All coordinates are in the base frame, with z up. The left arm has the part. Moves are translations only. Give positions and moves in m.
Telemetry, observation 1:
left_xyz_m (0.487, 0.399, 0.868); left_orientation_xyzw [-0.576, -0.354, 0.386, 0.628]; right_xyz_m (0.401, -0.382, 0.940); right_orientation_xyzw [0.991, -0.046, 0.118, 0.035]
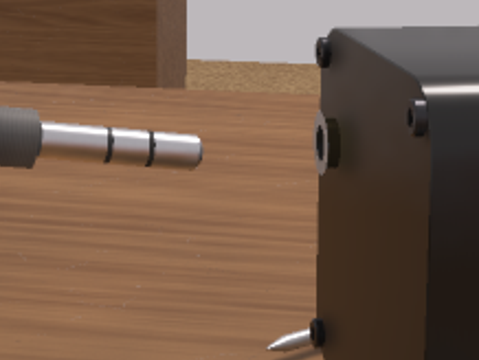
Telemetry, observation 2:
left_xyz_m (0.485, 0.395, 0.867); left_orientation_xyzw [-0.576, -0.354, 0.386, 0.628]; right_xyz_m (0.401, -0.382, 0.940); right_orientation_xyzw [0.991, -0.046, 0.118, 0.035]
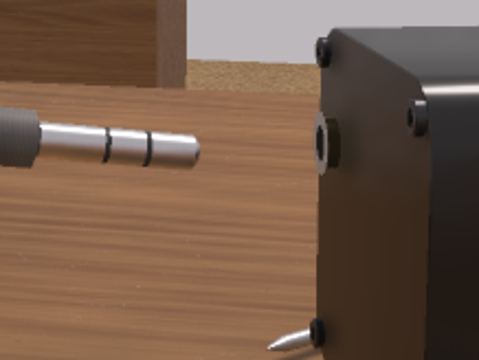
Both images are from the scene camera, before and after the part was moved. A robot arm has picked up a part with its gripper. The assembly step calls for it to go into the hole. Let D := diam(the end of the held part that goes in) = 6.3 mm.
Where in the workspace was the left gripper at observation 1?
(0.487, 0.399, 0.868)
